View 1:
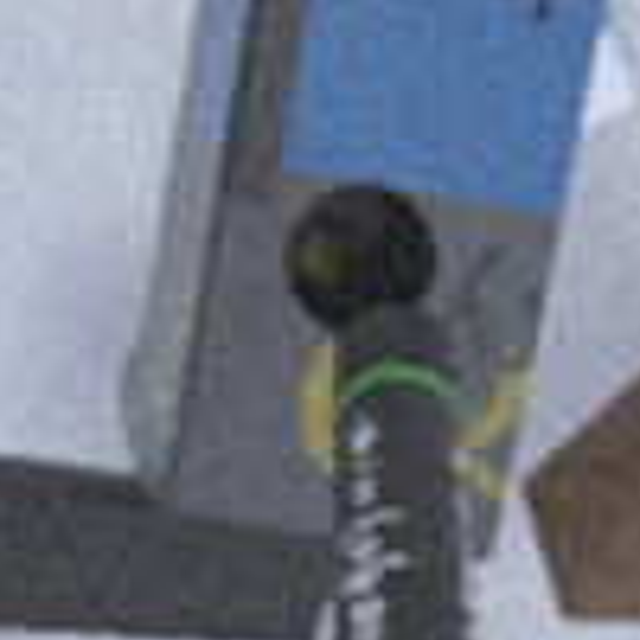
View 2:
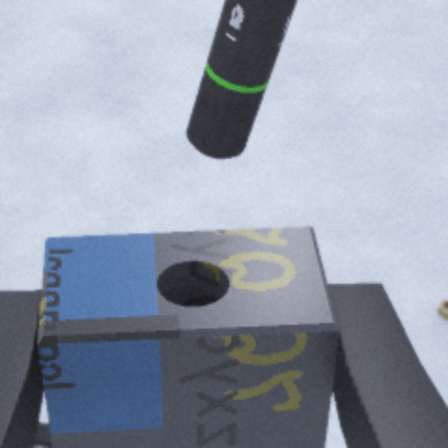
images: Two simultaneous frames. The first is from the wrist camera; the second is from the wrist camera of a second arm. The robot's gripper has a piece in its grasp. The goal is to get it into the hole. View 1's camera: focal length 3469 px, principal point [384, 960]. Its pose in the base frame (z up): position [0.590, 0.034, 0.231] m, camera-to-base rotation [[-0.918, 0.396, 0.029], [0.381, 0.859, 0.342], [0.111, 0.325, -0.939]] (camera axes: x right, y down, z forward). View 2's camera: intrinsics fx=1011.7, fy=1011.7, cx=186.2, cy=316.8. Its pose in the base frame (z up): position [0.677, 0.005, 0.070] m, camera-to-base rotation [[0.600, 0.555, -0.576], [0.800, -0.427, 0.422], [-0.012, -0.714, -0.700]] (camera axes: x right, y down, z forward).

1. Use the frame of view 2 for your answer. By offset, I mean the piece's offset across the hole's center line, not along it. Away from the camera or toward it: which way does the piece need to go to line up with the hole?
away

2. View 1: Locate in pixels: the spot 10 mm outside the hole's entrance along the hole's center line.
[382, 280]

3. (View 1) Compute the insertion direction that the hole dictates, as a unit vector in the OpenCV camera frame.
[-0.16, -0.34, 0.93]

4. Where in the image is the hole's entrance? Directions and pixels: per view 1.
[362, 260]

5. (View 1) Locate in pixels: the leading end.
[395, 359]

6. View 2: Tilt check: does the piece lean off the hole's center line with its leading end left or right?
Left

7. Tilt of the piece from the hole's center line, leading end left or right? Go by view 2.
Left

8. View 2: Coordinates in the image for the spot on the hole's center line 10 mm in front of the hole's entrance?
[192, 235]

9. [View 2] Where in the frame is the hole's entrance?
[193, 283]

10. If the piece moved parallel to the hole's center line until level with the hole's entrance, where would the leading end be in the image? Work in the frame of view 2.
[212, 287]

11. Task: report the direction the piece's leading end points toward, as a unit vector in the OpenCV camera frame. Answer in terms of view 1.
[-0.01, -0.54, 0.84]

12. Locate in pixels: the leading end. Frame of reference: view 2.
[214, 143]

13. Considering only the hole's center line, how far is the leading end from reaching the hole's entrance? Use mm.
27.6 mm

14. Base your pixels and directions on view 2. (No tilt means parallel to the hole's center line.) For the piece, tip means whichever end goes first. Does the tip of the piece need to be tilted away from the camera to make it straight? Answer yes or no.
no

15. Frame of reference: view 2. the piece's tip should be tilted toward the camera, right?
yes

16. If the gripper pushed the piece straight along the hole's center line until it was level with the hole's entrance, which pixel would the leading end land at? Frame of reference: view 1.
[339, 297]

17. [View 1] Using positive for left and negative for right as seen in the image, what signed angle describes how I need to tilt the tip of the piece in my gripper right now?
8.2°
